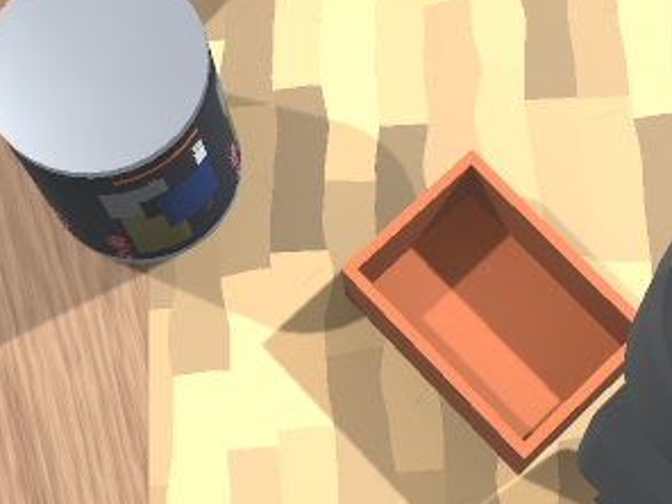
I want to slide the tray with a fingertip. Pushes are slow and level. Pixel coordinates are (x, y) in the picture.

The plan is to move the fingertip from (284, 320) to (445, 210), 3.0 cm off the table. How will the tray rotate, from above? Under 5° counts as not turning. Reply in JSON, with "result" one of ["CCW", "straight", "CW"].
{"result": "CW"}
